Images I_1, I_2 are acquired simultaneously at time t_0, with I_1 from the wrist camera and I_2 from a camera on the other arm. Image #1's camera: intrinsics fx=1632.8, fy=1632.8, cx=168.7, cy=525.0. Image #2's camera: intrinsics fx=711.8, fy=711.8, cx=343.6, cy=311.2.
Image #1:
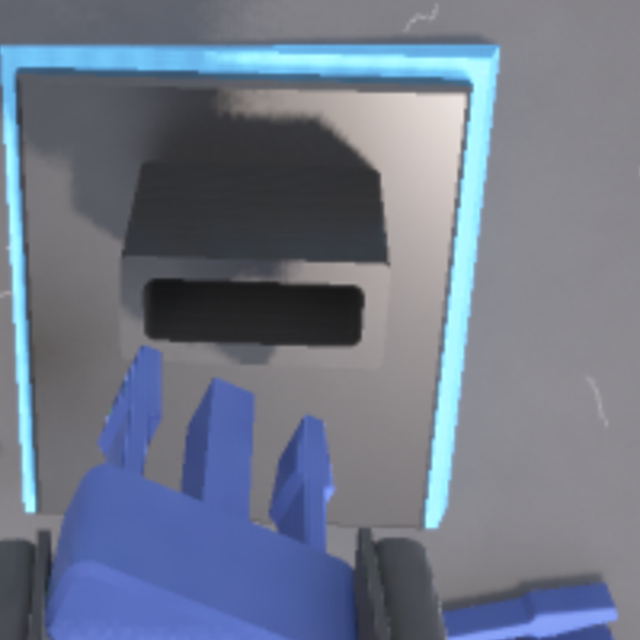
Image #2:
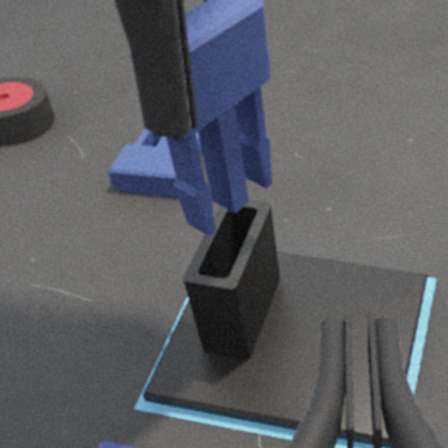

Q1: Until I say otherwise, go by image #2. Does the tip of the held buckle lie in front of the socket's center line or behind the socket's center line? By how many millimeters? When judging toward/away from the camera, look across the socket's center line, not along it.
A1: in front, 4.7 mm
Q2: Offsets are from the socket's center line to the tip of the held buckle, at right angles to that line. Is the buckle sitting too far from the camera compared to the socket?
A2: No
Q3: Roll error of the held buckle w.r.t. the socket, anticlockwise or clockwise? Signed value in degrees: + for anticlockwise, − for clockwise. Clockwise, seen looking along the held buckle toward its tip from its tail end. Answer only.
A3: -23.7
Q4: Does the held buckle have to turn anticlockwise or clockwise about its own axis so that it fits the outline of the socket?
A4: anticlockwise
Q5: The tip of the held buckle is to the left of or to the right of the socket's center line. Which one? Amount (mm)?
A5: right, 2.3 mm
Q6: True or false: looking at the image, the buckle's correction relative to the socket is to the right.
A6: False
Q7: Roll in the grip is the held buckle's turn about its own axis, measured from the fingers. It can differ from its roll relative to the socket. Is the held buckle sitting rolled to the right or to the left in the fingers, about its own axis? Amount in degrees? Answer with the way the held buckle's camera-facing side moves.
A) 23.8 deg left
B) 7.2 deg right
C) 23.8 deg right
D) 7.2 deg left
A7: A
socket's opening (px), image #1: (252, 313)
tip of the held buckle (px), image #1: (221, 408)
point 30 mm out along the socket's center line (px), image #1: (246, 435)
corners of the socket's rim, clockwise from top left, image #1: (143, 277), (365, 285), (360, 348), (143, 340)
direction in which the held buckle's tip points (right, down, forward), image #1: [0.07, -0.56, 0.83]
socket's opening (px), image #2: (228, 240)
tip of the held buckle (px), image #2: (231, 202)
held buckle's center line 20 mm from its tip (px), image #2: (219, 136)
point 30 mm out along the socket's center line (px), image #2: (211, 150)
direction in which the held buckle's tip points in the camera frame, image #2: [0.01, 0.63, 0.77]
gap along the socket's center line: 17.0 mm
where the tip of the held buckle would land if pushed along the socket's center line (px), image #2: (239, 250)
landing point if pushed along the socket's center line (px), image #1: (226, 341)
